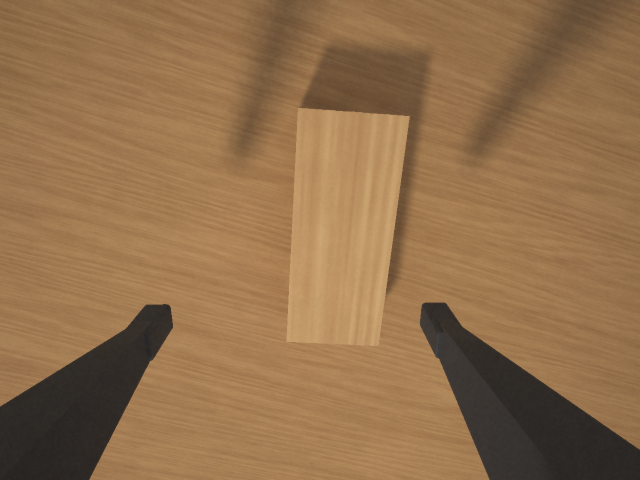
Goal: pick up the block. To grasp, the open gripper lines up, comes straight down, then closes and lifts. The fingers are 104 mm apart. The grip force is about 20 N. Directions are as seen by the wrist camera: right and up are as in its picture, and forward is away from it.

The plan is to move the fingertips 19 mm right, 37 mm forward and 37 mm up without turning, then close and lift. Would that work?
Yes

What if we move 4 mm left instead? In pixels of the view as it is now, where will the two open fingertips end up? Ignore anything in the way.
(162, 316) and (410, 314)

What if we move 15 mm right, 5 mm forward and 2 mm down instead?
(211, 318) and (451, 316)

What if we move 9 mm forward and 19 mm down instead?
(180, 356) and (415, 354)

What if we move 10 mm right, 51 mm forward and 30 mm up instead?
(226, 243) and (415, 242)
